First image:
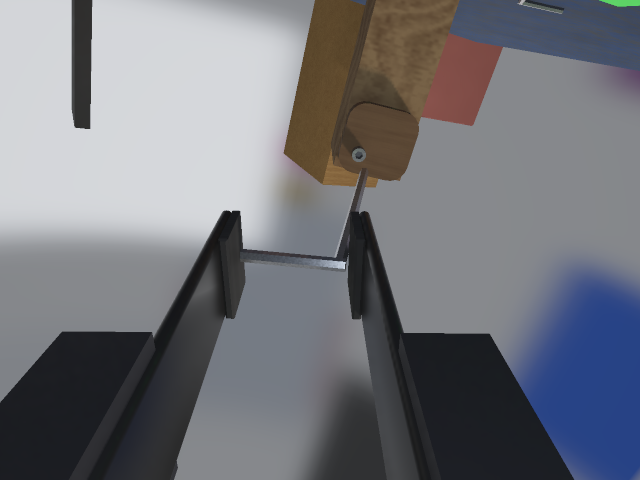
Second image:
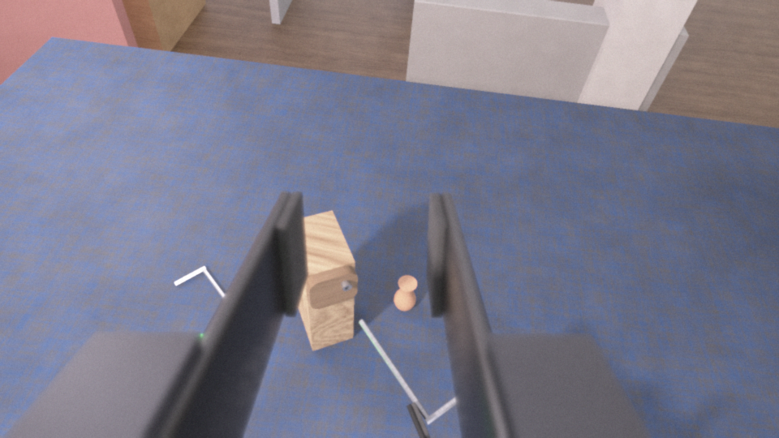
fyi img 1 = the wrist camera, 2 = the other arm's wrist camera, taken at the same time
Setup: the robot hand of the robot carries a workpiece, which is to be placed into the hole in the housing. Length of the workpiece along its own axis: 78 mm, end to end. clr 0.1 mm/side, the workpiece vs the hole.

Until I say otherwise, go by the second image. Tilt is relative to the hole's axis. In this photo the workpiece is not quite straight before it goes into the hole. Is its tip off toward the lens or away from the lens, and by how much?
Away from the lens, 3°
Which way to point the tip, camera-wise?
Toward the camera.
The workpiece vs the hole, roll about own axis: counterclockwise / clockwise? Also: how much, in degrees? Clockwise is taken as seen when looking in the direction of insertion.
Can't tell exactly from this view: somewhere between 1 deg counterclockwise and 32 deg counterclockwise. I'd look again from closer, or from another side.
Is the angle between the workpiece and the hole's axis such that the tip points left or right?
left
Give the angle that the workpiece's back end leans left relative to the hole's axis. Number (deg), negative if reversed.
-10
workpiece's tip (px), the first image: (364, 171)
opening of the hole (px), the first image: (359, 155)
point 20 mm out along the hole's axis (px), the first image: (363, 166)
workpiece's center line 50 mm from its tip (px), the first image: (350, 222)
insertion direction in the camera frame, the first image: [0.00, -0.42, 0.91]
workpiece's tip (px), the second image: (361, 320)
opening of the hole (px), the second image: (347, 288)
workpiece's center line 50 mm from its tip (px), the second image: (403, 382)
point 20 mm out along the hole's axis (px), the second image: (357, 312)
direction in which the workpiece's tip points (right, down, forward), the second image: [-0.53, -0.61, 0.58]
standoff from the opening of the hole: 27 mm
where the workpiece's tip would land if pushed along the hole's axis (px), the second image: (347, 288)
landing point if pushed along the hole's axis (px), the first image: (358, 155)
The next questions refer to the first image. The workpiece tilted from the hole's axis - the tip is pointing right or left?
right
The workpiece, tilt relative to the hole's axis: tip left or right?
right
